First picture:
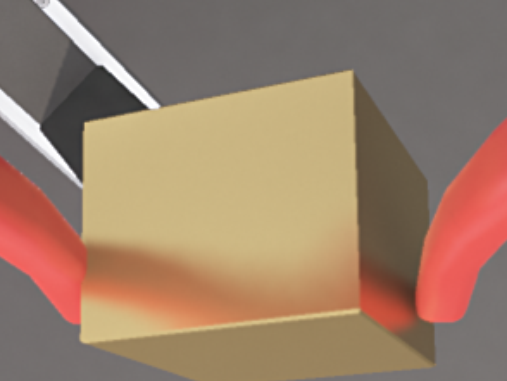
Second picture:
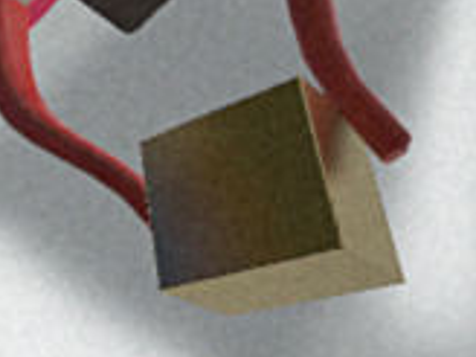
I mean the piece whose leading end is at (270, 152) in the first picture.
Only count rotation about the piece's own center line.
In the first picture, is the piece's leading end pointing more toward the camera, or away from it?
away

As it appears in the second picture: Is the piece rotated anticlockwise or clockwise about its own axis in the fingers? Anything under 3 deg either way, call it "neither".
clockwise

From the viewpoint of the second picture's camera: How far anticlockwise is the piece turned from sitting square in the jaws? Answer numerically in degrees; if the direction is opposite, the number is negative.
-18

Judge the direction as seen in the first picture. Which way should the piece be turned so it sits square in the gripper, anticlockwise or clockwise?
clockwise
